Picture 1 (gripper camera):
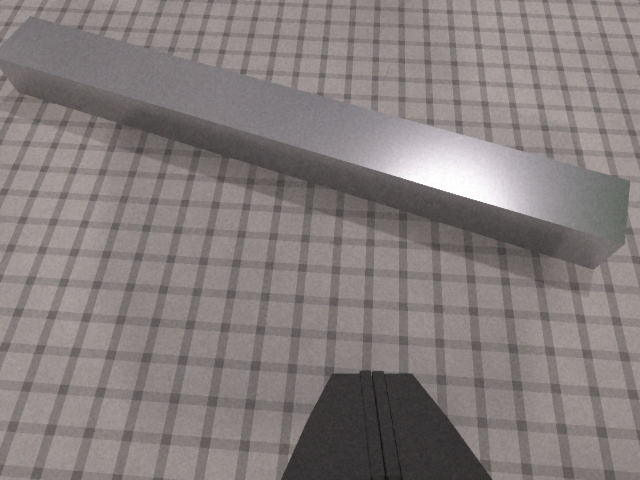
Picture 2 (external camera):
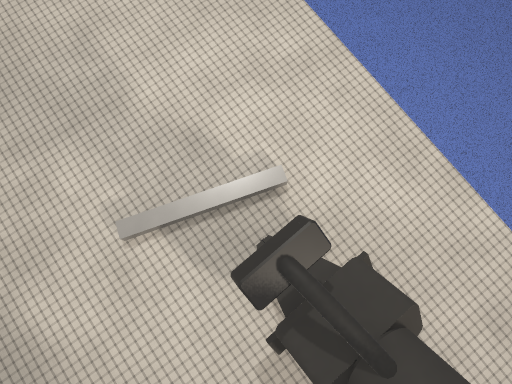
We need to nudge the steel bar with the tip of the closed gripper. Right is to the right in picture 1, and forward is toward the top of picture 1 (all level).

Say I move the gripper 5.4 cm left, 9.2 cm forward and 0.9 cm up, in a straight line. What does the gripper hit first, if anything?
The steel bar

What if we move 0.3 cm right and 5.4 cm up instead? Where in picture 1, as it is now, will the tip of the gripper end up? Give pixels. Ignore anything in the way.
(440, 318)

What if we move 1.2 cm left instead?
(313, 400)

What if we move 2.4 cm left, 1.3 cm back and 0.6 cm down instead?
(255, 470)

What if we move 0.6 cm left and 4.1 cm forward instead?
(338, 232)
